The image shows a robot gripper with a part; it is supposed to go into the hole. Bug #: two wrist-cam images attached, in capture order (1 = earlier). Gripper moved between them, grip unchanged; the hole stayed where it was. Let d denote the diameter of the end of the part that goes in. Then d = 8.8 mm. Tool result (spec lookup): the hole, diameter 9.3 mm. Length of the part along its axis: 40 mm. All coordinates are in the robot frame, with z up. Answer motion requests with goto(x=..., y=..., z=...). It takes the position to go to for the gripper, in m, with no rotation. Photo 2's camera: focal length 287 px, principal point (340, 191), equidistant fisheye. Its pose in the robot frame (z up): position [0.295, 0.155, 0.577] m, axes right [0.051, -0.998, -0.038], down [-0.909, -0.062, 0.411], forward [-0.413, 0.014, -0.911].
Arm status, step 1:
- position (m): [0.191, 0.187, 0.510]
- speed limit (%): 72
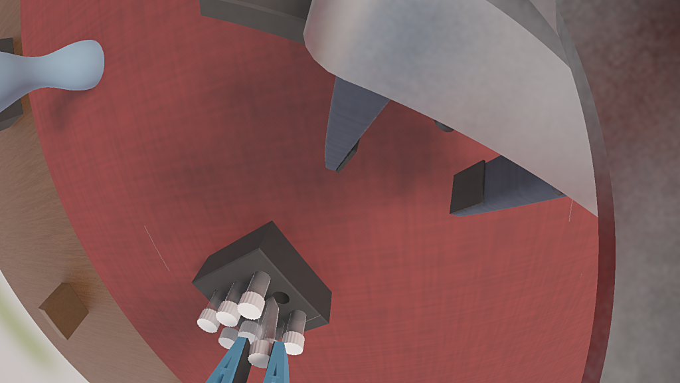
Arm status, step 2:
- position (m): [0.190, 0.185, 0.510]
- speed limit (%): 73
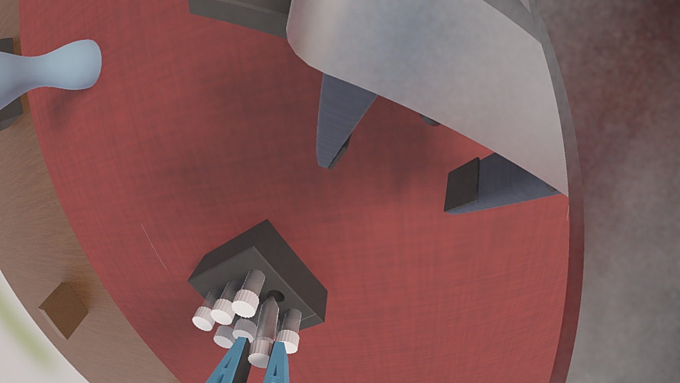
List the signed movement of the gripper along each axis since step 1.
[-0.001, -0.002, 0.000]
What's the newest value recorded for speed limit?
73%
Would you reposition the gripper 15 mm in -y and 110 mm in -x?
goto(x=0.080, y=0.170, z=0.510)
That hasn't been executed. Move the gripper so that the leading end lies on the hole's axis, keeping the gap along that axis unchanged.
goto(x=0.189, y=0.184, z=0.510)
